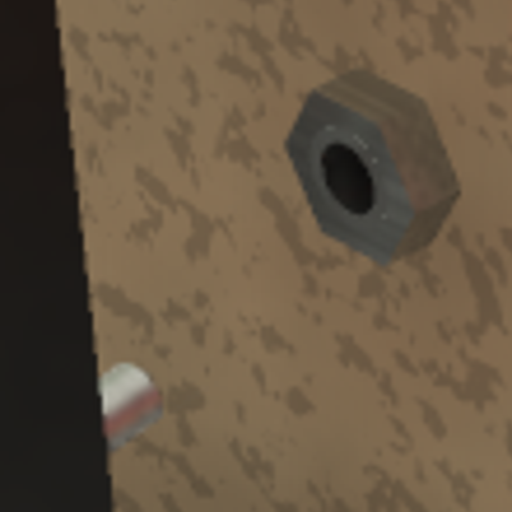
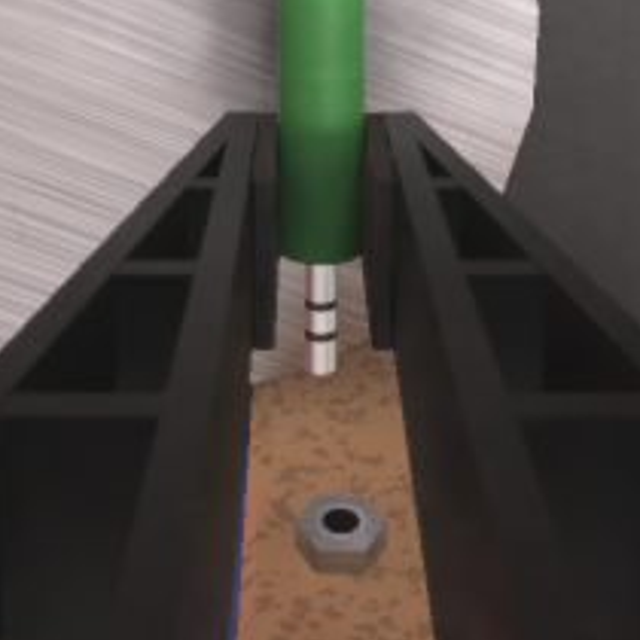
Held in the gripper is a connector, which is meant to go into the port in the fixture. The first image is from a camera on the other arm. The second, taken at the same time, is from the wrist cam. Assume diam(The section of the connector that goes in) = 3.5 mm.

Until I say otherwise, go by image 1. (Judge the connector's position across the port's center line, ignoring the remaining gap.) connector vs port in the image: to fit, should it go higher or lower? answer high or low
high

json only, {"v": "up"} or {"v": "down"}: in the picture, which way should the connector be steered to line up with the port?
{"v": "up"}

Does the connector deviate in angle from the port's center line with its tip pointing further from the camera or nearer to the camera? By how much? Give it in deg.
5.0° nearer

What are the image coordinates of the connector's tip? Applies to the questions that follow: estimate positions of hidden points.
[147, 385]

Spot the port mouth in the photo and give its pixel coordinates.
[348, 178]

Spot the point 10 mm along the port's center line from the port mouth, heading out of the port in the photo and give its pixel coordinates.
[206, 249]

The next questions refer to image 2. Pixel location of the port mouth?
[340, 521]

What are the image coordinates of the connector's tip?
[320, 371]

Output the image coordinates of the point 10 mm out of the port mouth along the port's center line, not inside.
[342, 445]

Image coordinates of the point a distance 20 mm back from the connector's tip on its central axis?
[320, 196]

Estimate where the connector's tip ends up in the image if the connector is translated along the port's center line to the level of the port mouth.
[318, 495]

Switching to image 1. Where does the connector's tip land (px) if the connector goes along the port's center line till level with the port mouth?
[384, 262]

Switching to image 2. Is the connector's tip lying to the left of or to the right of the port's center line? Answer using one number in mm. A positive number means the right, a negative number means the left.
-2.6
